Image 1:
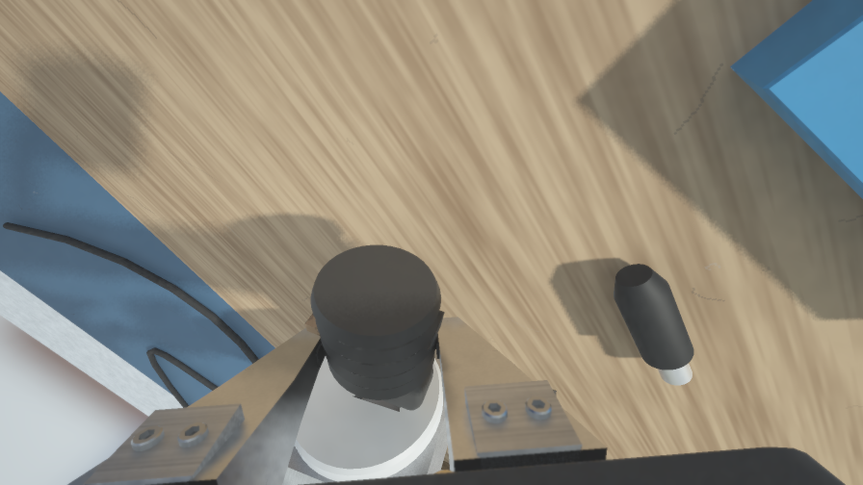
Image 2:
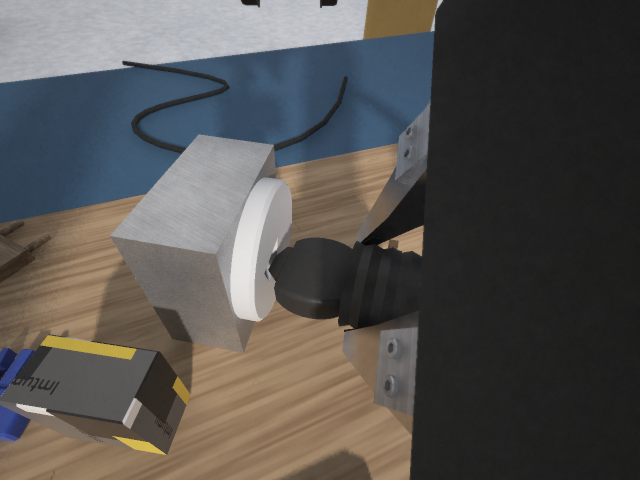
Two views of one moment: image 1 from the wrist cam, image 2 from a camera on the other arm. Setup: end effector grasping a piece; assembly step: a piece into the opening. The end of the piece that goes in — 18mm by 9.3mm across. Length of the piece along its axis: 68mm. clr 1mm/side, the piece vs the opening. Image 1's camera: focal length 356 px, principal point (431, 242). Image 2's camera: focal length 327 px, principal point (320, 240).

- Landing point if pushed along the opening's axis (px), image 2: (270, 265)
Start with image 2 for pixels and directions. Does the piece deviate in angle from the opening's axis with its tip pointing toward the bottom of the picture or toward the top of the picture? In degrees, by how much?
Up, 2 degrees
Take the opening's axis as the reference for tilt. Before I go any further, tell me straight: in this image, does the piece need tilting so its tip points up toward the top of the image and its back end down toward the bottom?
No
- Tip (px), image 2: (272, 266)
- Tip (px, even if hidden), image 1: (385, 392)
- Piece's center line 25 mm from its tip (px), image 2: (327, 278)
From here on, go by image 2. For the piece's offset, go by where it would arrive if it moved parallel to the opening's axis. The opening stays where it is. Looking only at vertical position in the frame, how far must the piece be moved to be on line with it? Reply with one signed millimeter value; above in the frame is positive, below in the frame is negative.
+1.3 mm
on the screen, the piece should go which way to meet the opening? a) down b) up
b
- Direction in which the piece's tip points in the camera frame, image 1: [-0.05, 0.73, 0.69]
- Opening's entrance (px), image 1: (381, 391)
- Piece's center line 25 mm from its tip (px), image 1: (382, 362)
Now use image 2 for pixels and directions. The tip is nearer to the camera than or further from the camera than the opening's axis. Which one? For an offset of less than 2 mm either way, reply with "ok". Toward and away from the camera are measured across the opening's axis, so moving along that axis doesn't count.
ok
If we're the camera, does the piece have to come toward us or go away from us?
away from us
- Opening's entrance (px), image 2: (272, 263)
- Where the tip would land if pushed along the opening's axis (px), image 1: (385, 393)
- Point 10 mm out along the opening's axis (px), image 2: (294, 266)
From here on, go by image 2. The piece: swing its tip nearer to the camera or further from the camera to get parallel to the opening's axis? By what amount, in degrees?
Nearer, 7 degrees
